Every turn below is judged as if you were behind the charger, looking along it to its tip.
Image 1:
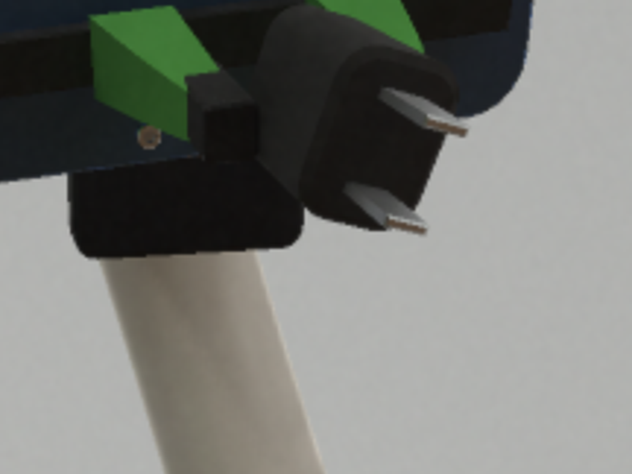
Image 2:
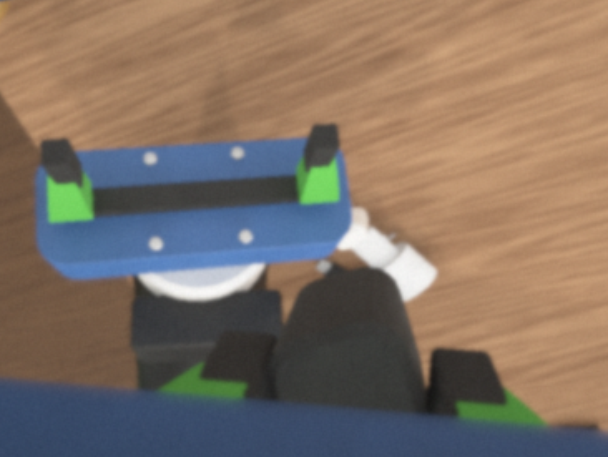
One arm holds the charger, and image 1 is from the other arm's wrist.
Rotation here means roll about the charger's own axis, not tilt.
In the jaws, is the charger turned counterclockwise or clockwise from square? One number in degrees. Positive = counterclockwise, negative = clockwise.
20.6
